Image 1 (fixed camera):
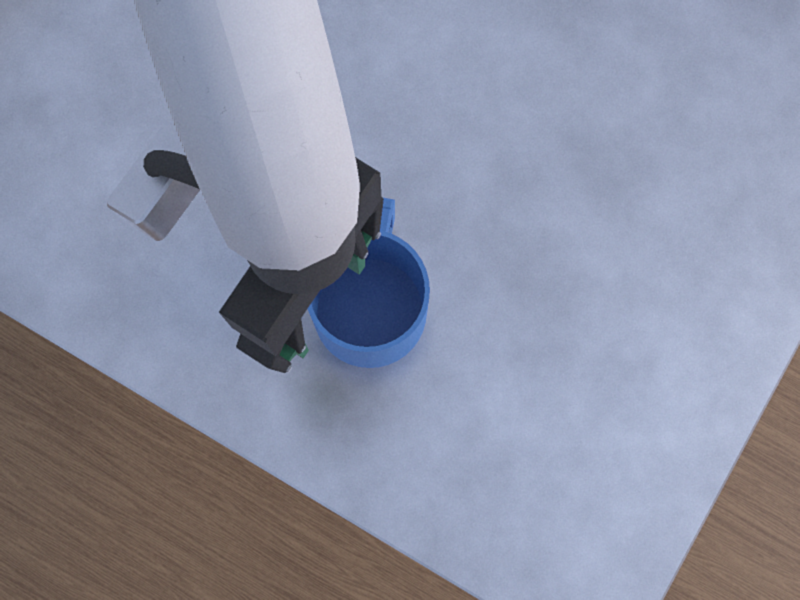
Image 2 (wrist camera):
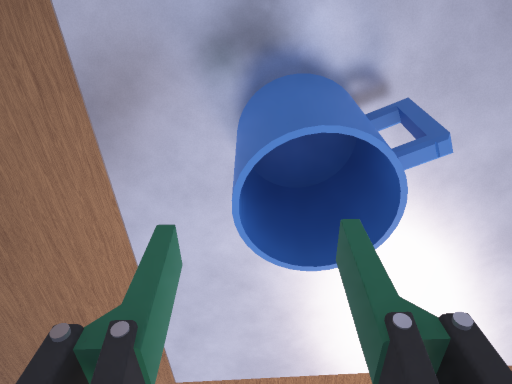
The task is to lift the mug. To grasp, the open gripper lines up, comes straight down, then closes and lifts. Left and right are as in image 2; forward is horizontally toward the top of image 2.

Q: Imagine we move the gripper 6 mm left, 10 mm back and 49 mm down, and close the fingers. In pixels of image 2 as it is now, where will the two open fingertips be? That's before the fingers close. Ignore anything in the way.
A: [184, 196] and [303, 192]

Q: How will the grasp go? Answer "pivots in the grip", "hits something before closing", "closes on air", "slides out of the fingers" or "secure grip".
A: secure grip
